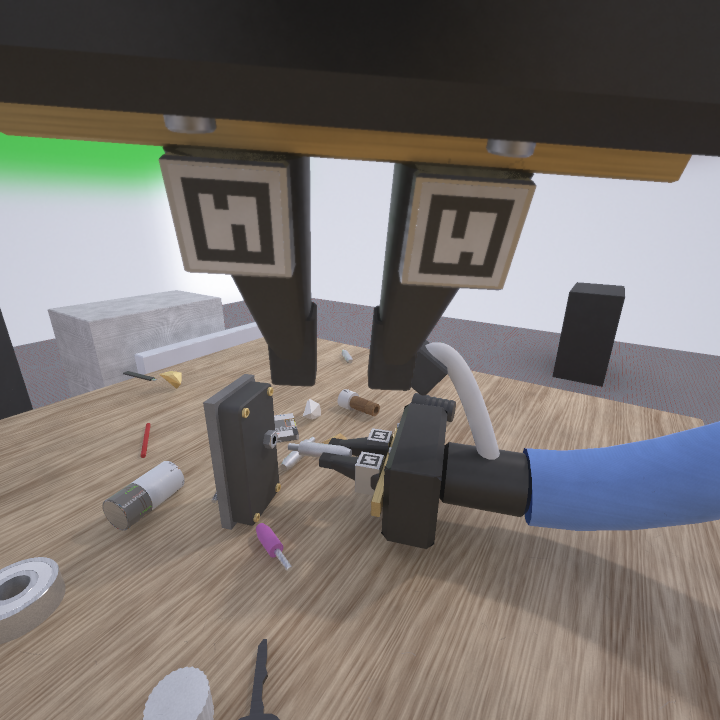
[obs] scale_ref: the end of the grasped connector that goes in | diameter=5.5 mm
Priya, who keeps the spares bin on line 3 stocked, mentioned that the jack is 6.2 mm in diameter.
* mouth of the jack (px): [274, 439]
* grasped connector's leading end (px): [288, 446]
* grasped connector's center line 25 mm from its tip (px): [317, 450]
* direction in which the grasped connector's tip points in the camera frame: [-0.96, -0.05, 0.28]
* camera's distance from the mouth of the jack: 29.0 cm
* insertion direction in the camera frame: [-0.97, -0.09, 0.23]
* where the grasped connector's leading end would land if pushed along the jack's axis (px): [285, 446]
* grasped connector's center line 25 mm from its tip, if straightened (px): [318, 451]
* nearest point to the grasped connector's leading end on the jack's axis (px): [276, 440]

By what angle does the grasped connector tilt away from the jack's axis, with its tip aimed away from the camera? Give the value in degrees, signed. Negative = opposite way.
+3

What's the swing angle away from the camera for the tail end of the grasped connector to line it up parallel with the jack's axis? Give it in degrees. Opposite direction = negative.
+3

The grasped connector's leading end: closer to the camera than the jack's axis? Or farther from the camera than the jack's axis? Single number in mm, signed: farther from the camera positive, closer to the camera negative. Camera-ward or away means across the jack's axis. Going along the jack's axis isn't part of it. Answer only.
+23.8

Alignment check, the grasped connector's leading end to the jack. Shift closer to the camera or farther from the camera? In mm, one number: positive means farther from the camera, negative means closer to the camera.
-23.8

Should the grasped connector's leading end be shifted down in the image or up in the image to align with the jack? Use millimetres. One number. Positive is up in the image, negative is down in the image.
+3.1

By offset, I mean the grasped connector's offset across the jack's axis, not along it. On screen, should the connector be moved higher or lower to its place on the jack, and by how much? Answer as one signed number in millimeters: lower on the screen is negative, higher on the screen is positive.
+3.1 mm
